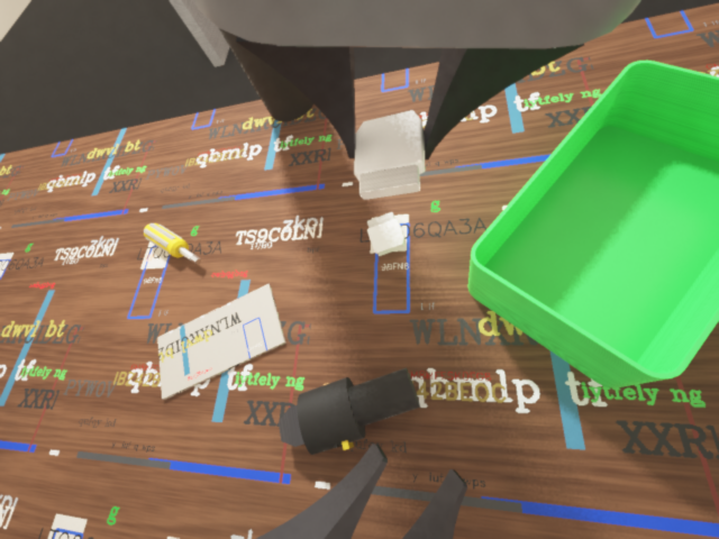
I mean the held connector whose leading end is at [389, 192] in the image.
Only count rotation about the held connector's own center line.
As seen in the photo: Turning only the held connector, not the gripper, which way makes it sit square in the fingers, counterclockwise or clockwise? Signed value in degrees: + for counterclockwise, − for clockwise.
-19
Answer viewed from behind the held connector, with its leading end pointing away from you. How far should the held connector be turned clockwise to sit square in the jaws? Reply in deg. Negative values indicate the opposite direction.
-19
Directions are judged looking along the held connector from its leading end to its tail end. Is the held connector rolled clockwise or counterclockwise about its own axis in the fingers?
counterclockwise
